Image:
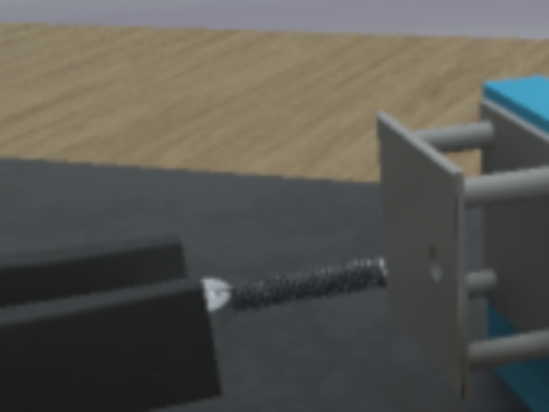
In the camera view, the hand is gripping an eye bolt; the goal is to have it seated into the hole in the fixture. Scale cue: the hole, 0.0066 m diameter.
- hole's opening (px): x=434, y=263

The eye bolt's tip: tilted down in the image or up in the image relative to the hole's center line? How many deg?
up, 1°

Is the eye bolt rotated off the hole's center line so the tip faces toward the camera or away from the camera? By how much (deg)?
toward, 8°

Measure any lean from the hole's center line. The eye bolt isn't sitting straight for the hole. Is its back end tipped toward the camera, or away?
Away
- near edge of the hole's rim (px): x=439, y=262
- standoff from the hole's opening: 9.0 mm
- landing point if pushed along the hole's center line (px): x=430, y=264
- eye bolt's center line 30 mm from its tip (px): x=219, y=302
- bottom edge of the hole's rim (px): x=437, y=281
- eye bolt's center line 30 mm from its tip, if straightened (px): x=219, y=297
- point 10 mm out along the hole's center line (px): x=382, y=271
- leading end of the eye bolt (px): x=383, y=272
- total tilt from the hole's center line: 8°
